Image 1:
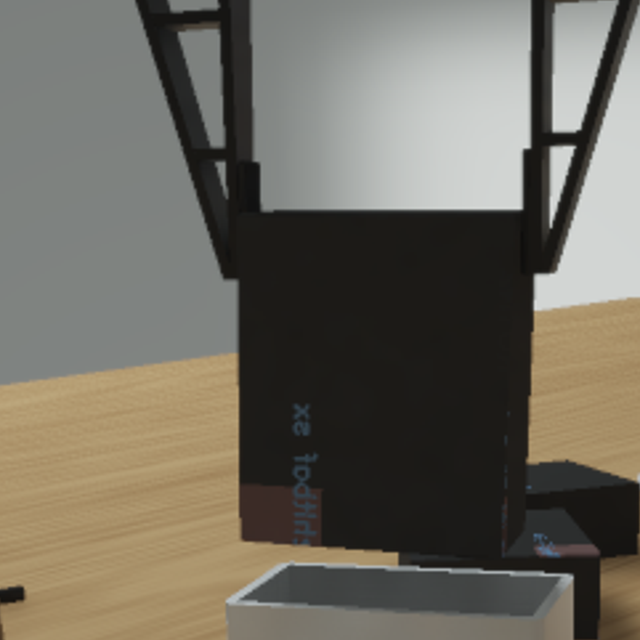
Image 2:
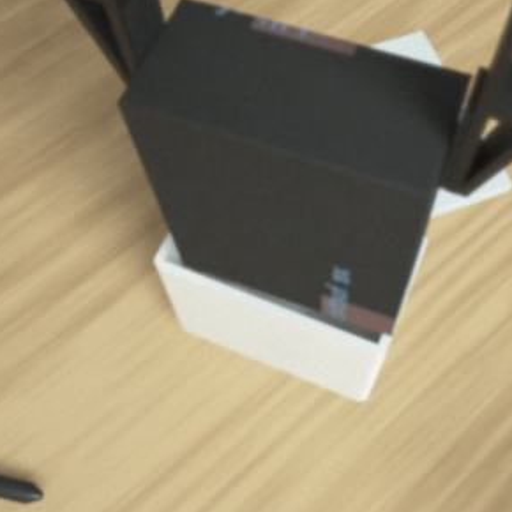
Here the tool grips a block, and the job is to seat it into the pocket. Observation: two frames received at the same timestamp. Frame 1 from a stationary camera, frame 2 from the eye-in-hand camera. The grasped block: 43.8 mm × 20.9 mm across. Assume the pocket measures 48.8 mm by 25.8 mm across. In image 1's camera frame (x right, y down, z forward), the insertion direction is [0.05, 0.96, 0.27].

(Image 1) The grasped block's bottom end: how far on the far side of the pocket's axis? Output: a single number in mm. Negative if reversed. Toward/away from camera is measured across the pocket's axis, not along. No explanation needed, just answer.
4.7
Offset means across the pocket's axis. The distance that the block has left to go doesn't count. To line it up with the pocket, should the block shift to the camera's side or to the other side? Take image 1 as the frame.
the camera's side
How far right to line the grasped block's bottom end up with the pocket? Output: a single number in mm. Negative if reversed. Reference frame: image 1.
2.8
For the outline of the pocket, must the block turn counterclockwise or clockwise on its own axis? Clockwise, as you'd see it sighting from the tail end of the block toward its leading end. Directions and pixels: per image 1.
clockwise
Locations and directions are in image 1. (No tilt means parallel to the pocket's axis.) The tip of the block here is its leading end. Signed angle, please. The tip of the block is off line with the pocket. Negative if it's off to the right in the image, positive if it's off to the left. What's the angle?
2°
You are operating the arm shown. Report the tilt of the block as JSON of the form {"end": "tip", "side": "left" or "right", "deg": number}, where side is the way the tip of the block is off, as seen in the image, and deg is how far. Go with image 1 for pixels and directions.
{"end": "tip", "side": "left", "deg": 2}
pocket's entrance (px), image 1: (401, 588)
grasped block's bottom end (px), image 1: (383, 537)
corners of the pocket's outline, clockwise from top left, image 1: (236, 601), (289, 564), (562, 576), (532, 616)
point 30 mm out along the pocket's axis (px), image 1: (397, 408)
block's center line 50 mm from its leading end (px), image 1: (388, 230)
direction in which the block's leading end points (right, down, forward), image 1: [0.01, 0.96, 0.28]
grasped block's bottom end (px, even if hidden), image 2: (303, 256)
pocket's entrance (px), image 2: (292, 250)
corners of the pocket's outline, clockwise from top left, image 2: (215, 165), (418, 239), (378, 345), (163, 260)
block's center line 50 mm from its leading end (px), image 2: (296, 100)
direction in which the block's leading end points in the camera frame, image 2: [0.02, 0.44, 0.90]
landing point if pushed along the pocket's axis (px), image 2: (302, 271)
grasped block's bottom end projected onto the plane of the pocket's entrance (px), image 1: (384, 582)
